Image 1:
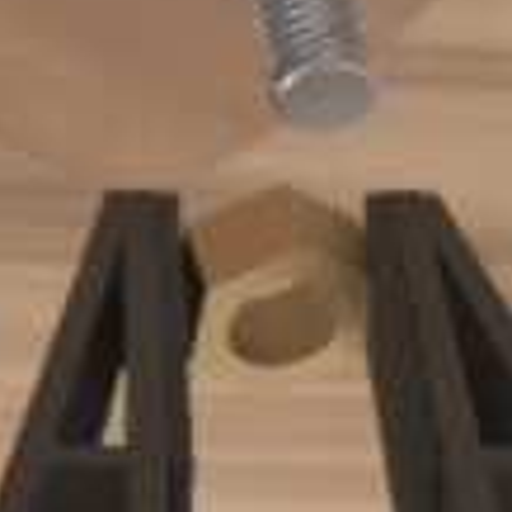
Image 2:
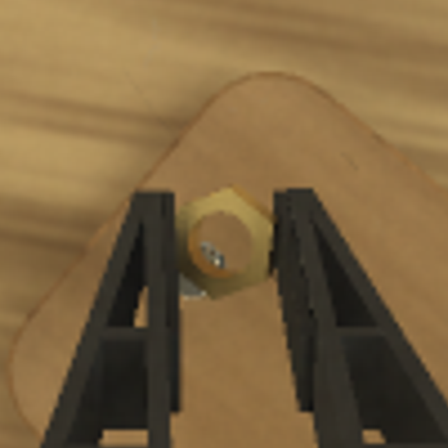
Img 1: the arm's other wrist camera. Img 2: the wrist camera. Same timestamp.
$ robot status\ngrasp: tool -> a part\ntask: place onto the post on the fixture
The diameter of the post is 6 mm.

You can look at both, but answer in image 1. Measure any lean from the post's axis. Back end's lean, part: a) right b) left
a
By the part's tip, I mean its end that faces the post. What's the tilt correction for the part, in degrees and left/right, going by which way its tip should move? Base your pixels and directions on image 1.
8° right
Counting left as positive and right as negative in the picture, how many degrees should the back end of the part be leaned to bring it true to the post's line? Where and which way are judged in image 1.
8°
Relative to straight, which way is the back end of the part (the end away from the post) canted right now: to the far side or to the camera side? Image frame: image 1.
Camera side
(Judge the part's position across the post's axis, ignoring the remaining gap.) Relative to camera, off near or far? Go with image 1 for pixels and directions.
Far
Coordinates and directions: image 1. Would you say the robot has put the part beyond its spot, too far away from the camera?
Yes
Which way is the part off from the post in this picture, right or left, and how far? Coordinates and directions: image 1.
Left, 5 mm
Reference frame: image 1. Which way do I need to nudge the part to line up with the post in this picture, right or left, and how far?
Right, 5 mm
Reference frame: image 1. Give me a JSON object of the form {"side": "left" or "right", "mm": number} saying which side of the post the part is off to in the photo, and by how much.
{"side": "left", "mm": 5}
